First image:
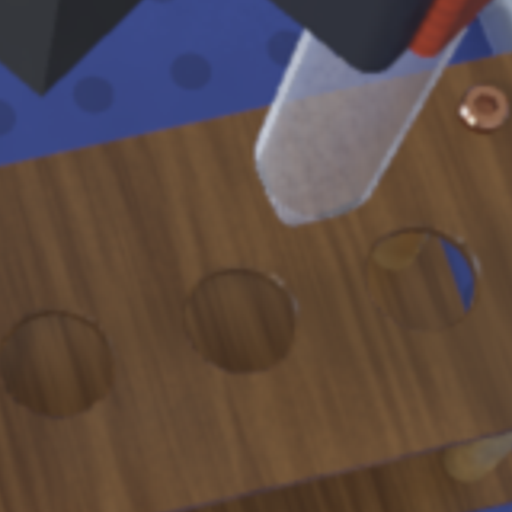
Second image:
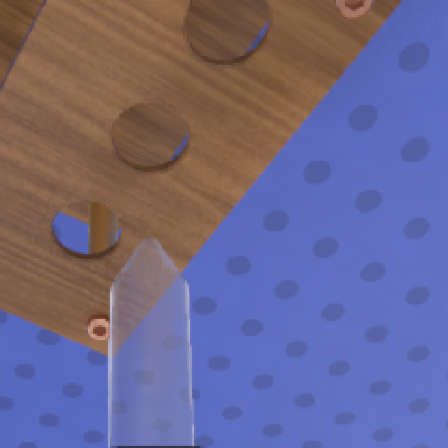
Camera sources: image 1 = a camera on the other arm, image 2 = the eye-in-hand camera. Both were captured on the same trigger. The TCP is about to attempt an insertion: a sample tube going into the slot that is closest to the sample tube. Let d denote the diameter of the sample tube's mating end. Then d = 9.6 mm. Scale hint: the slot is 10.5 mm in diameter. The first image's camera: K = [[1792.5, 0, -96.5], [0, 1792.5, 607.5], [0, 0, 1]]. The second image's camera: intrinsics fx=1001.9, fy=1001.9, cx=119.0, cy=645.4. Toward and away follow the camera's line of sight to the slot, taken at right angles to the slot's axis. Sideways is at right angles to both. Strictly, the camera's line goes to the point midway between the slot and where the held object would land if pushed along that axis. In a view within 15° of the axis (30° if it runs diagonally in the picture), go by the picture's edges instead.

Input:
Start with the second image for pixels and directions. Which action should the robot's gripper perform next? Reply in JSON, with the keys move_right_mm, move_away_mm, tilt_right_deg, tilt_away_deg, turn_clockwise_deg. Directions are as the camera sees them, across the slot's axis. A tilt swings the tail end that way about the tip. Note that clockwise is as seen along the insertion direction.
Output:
{"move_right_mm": 0.3, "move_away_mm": 0.2, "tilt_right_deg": 0, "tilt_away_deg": 0, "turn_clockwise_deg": 0}
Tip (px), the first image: (292, 211)
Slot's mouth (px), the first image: (241, 318)
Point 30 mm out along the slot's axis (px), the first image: (320, 160)
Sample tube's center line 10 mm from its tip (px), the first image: (322, 151)
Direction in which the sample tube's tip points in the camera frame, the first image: [-0.02, 0.24, 0.97]
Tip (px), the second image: (149, 245)
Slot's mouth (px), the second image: (150, 139)
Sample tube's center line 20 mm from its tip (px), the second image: (150, 364)
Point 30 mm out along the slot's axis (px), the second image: (151, 298)
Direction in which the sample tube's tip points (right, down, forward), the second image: [0.01, -0.88, 0.47]
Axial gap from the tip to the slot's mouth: 21 mm
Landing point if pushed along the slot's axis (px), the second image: (148, 138)
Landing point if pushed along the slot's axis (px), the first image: (240, 315)
